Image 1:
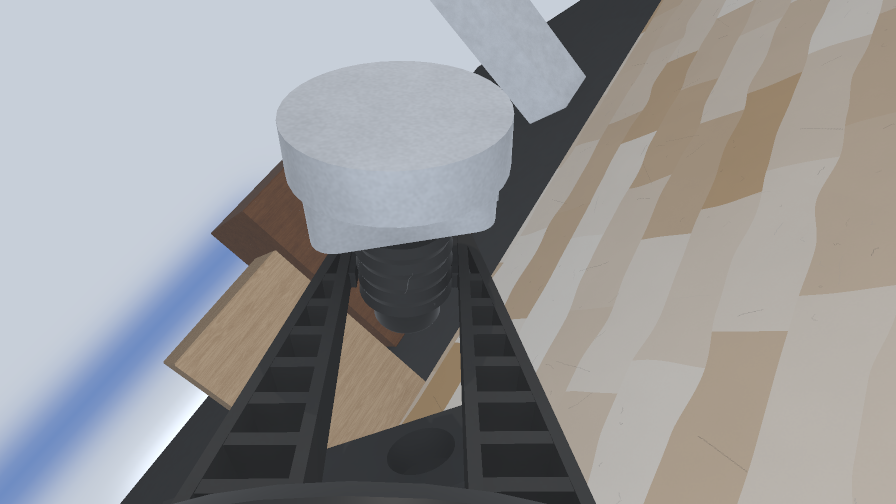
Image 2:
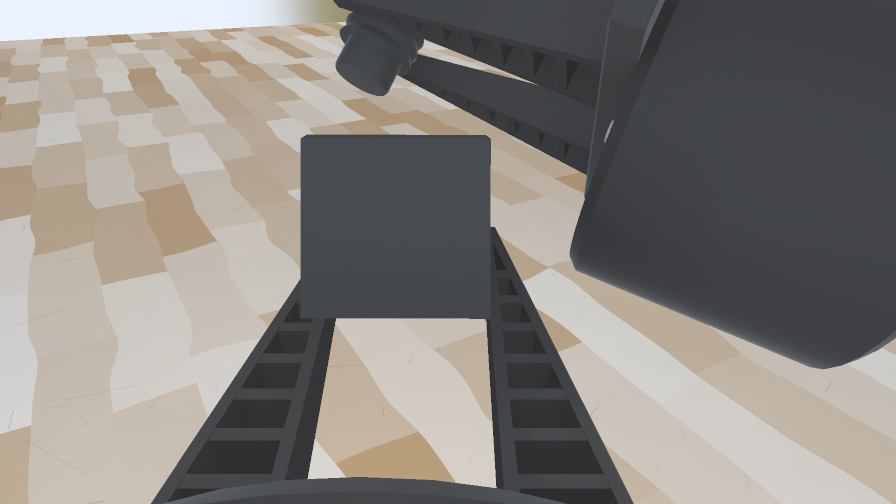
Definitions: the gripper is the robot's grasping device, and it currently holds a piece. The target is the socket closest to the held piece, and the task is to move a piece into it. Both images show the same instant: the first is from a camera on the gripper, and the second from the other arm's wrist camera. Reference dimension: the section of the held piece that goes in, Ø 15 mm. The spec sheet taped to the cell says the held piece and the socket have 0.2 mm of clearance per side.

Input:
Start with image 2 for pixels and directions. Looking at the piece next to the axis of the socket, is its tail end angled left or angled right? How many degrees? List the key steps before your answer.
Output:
Tip at (360, 80)
10 mm back along its center line: (377, 47)
If it were straight, that would be at (360, 41)
The difference has a component of 16.9 px right
At about 3.91 px/mm, that's 16.9 / 3.91 = 4.3 mm
Its tail end leans asin(4.3 / 10) = 25° that way, so its tip points left
Answer: 25° right
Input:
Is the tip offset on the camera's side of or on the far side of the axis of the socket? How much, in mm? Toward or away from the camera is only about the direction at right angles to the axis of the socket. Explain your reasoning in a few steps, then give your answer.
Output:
Image 2: tip at (360, 80), socket at (414, 181)
Image 1: tip at (407, 309), socket at (420, 450)
Let g be the gap along the axis, d the offset away from image 2's camera, and s the offset to the right in image 2
s ≈ -13.5 mm
In image 2 it looks 25.8 mm out along the axis: 0.99 g - 0.11 d - 0.01 s = 25.8
In image 1 it looks 6.0 mm across the axis (right is positive): 1.0 d + 0.09 s = 6.0
Solving: g = 26.7 mm, d = 7.2 mm
Answer: 7.2 mm to the far side
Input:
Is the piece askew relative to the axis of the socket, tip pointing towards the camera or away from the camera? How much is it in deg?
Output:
5° towards
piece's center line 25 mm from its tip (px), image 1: (402, 223)
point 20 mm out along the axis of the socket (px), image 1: (397, 371)
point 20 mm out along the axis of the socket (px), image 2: (414, 100)
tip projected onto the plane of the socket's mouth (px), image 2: (360, 184)
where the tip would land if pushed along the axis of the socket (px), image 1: (434, 408)
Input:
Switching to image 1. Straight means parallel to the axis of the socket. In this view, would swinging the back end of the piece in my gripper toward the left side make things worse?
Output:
No
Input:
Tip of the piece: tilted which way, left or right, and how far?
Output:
8° to the left
